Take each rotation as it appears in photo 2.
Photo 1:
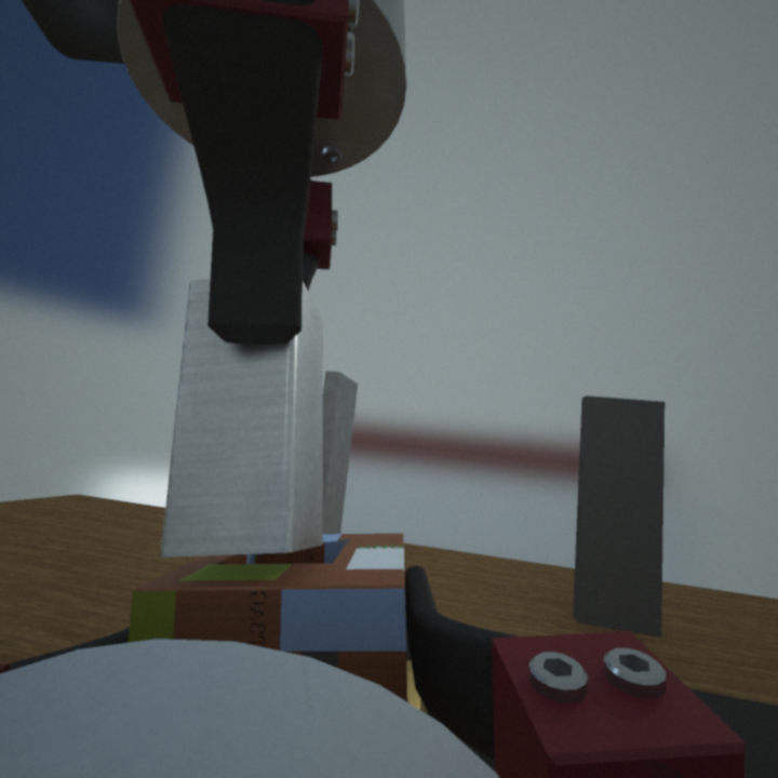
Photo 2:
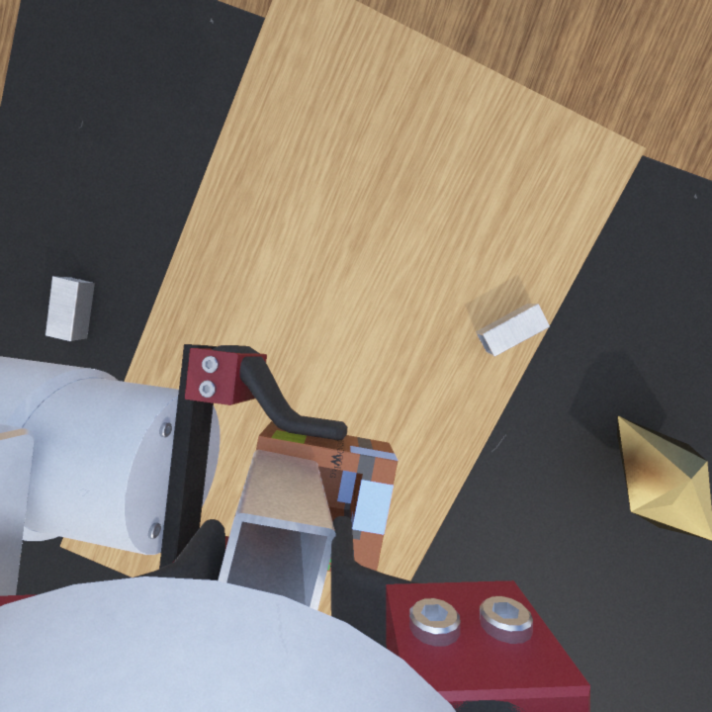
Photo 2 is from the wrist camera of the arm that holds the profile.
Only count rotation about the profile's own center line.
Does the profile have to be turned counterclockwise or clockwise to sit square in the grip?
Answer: counterclockwise
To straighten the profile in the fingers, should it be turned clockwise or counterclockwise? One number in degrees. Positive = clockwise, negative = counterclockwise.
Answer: -15
